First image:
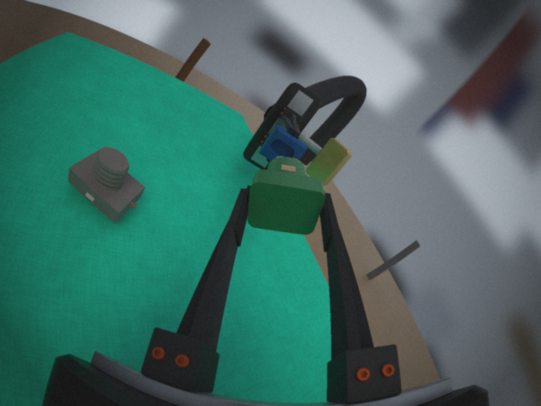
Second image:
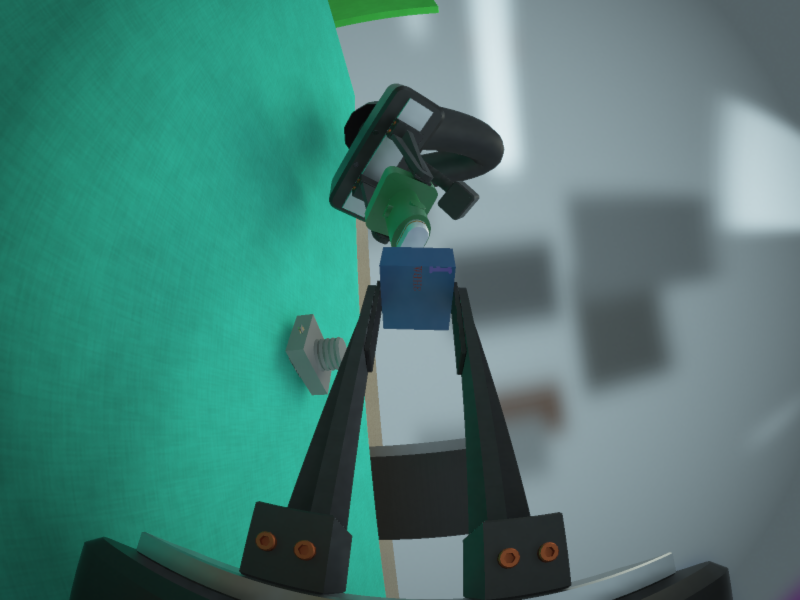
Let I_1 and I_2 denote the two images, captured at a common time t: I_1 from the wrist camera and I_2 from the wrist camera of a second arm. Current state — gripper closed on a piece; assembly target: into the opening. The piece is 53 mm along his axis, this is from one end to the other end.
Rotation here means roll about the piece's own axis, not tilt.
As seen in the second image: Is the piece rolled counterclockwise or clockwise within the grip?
counterclockwise
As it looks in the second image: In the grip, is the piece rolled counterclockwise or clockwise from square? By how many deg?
counterclockwise, 7°
